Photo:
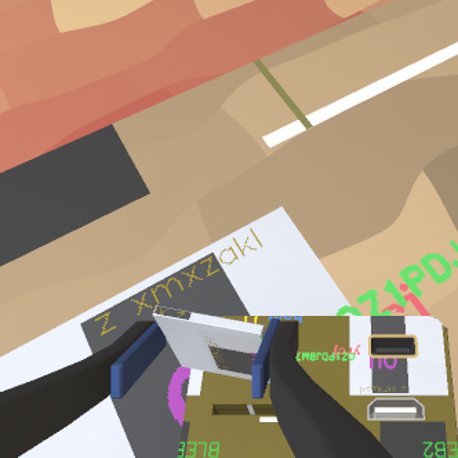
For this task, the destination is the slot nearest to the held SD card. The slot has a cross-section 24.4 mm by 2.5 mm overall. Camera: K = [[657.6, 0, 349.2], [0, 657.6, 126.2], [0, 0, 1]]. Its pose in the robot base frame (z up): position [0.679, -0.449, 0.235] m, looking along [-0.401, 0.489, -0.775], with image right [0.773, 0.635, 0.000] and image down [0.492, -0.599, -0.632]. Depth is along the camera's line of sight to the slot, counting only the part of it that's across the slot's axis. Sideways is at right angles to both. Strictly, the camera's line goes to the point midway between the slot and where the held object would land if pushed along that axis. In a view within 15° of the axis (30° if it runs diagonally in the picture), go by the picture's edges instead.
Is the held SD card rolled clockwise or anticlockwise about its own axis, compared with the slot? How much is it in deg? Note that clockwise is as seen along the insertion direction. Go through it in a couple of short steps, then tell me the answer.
Across its bottom, its midline runs from x=183, y=362 to x=276, y=380
Matched to the slot, that would run from x=181, y=371 to x=277, y=371
So it's rolled about 11° clockwise
Answer: 11 deg clockwise

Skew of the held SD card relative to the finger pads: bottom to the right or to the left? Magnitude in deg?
0 deg

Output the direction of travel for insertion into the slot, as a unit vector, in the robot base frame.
[0.00, 0.00, -1.00]

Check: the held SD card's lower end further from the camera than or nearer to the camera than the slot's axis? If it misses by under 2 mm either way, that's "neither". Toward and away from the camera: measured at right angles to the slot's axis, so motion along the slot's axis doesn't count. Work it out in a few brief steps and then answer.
Bottom at x=229, y=371, slot at x=258, y=409
Gap along the axis ≈ 20.5 mm
Pushed straight in, it lands at x=240, y=397
Its miss has a component of 18.7 px further from the camera
Scale that way ≈ 3.67 px/mm
Offset = 18.7 / 3.67 = 5.1 mm
Answer: further

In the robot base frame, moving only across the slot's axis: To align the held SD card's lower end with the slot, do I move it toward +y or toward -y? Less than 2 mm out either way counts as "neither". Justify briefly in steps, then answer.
Move to the right ≈ 3.4 mm, along [0.41, 0.91, 0.00]
Move further from the camera ≈ -5.1 mm, along [-0.91, 0.41, 0.00]
y: 3.4 × 0.91 + -5.1 × 0.41 = 1.0 mm
Answer: neither

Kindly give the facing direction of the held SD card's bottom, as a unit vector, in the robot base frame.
[0.00, 0.00, -1.00]

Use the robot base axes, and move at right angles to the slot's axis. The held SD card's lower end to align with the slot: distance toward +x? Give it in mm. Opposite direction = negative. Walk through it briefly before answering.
Move to the right ≈ 3.4 mm, along [0.41, 0.91, 0.00]
Move further from the camera ≈ -5.1 mm, along [-0.91, 0.41, 0.00]
x: 3.4 × 0.41 + -5.1 × -0.91 = 6.0 mm
Answer: 6.0

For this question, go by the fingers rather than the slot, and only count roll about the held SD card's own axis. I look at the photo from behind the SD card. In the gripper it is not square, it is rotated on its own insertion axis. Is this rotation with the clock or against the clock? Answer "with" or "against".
with

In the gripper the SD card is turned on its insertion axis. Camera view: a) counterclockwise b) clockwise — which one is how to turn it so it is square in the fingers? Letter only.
a

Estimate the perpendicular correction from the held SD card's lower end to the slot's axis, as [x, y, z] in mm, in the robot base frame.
[6.0, 1.0, 0.0]

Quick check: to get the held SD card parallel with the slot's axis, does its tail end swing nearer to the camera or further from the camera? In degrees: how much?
0 deg

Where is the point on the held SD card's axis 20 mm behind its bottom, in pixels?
x=216, y=341

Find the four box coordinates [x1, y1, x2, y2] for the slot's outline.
[212, 404, 303, 413]

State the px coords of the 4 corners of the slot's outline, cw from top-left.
x=213, y=404, x=303, y=404, x=303, y=413, x=212, y=413

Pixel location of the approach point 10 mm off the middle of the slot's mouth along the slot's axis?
x=254, y=397

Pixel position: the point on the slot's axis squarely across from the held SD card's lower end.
x=249, y=384
